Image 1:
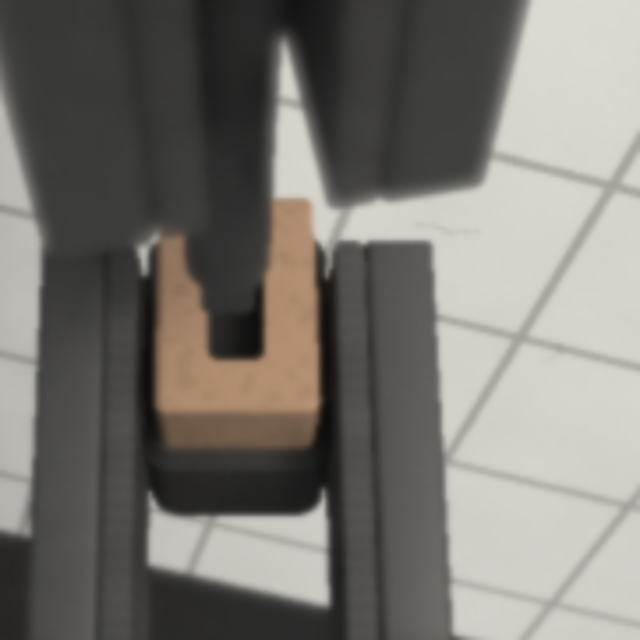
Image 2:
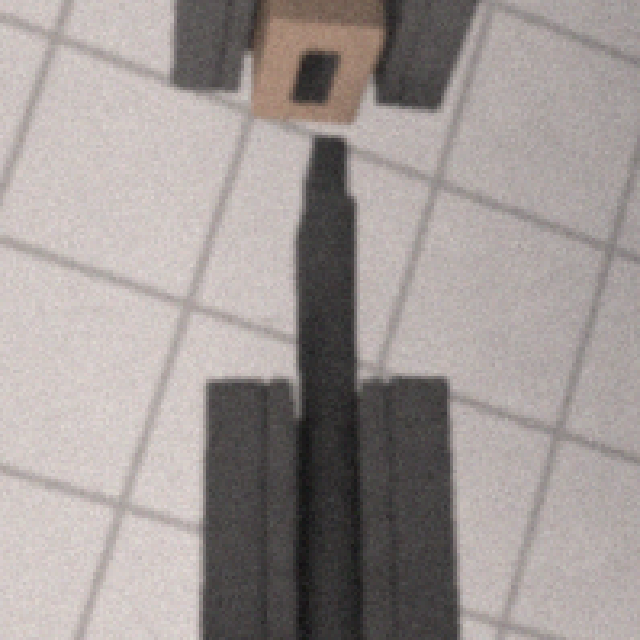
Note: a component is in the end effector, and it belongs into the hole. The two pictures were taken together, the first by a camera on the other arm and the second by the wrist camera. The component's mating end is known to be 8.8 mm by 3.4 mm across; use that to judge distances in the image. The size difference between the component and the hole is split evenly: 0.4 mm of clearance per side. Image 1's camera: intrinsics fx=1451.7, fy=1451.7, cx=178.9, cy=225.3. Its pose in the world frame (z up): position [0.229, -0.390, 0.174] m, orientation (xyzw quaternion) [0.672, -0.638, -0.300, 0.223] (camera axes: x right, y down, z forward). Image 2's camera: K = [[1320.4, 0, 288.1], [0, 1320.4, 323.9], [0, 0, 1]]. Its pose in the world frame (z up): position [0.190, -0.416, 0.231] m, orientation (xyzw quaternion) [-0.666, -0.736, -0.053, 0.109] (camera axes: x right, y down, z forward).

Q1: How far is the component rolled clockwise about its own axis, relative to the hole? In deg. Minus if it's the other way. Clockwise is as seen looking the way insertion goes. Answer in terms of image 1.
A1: -1.1
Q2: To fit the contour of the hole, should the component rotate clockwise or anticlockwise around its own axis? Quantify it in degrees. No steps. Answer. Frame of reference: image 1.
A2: Clockwise, 1.1°
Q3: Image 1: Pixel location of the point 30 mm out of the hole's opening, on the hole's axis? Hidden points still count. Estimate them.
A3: (234,80)
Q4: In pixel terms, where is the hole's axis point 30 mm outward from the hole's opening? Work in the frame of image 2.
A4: (316,343)
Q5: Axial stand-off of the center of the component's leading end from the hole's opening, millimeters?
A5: 11 mm
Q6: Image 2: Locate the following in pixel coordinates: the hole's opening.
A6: (314,78)
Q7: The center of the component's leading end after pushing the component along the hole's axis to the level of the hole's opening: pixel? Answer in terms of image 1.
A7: (227,313)
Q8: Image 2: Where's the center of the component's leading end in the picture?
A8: (324,161)
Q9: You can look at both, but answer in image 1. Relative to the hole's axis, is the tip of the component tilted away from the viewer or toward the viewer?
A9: Away
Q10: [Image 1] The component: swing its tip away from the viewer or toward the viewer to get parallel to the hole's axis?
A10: Toward
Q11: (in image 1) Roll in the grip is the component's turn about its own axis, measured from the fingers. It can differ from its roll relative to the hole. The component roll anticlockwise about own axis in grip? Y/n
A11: No
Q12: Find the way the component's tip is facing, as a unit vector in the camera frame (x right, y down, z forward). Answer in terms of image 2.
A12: [0.00, -0.87, 0.49]
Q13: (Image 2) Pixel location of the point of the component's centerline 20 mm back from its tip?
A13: (326,337)
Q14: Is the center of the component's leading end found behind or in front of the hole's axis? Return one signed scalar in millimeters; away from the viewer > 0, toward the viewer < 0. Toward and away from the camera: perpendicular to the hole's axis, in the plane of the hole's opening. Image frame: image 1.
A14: -1
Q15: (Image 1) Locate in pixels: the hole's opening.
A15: (236,298)
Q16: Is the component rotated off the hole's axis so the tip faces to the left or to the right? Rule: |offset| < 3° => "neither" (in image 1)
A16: neither
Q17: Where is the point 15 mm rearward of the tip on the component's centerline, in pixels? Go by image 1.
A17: (226,156)
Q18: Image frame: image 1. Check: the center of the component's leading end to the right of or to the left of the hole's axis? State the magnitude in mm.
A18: Left, 1 mm
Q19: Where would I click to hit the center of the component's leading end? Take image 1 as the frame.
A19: (225,251)
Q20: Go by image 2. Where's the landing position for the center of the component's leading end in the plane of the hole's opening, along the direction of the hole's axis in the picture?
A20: (323,72)
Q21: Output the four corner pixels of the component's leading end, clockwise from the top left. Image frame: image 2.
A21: (314,133), (347,136), (333,186), (302,184)
